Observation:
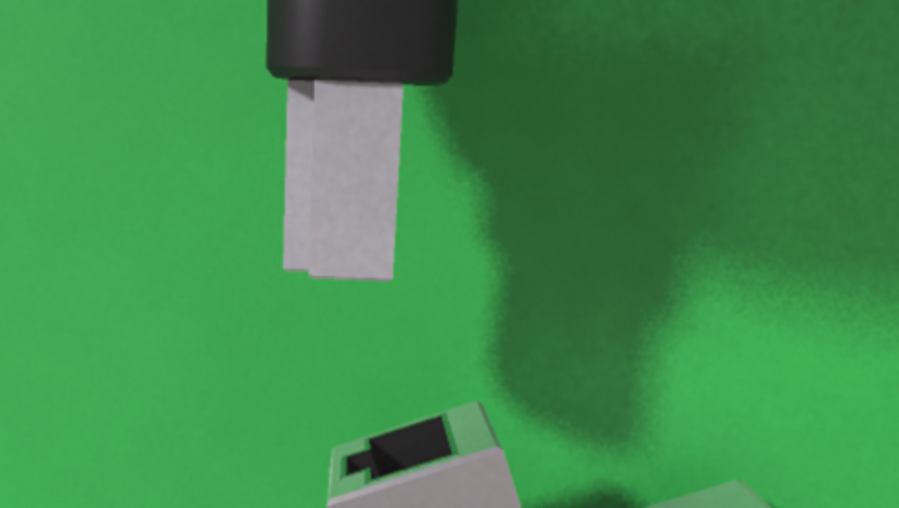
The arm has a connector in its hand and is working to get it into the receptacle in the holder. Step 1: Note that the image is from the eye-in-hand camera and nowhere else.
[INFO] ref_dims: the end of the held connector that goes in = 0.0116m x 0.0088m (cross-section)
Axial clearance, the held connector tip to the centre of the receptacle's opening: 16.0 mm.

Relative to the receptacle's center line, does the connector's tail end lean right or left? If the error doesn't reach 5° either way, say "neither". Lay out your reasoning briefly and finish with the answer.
Leading end at (350, 269)
20 mm back along its center line: (361, 13)
If it were straight, that would be at (269, 28)
The difference has a component of 92.7 px right
At about 12.8 px/mm, that's 92.7 / 12.8 = 7.2 mm
Its tail end leans asin(7.2 / 20) = 21° that way, so its leading end points left
So: Right
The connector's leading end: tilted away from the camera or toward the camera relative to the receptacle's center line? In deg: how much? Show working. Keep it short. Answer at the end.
If it were straight, the connector would be seen about 83° from end-on
It's seen about 82° from end-on
Its tail end leans 83 - 82 = 1° toward the camera, so its leading end points away from the camera
So: Away, 1°
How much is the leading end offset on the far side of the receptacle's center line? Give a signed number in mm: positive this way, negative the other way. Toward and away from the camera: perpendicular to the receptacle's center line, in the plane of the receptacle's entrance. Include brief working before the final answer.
Leading end at (350, 269), receptacle at (408, 446)
Gap along the axis ≈ 16.0 mm
Pushed straight in, it lands at (409, 442)
Its miss has a component of 3.5 px away from the camera
Scale that way ≈ 3.29 px/mm
Offset = 3.5 / 3.29 = 1.1 mm
So: +1.1
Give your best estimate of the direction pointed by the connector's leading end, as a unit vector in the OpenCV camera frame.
[-0.04, 0.95, 0.30]
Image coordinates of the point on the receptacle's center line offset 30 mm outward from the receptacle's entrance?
(292, 103)
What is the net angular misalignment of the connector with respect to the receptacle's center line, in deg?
21°
